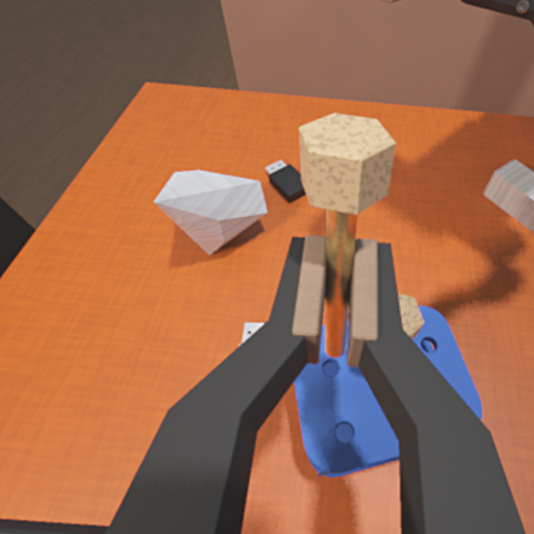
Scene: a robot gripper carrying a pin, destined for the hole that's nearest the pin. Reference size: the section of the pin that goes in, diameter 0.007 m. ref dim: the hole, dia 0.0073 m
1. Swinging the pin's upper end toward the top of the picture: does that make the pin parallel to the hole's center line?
no
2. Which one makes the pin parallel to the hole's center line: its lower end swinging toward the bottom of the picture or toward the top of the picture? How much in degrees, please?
12° up
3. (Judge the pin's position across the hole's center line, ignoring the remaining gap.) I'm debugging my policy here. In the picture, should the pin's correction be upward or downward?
Upward
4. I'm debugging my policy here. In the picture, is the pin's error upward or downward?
Downward
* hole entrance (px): [331, 367]
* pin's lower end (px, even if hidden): [335, 349]
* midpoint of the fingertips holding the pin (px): [340, 258]
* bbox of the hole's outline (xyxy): [322, 358, 339, 376]
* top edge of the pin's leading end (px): [335, 341]
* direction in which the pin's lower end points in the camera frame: [-0.04, 0.74, 0.67]
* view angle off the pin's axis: 30°
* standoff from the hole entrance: 42.3 mm
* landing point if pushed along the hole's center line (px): [332, 382]
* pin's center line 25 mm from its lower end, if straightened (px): [337, 318]
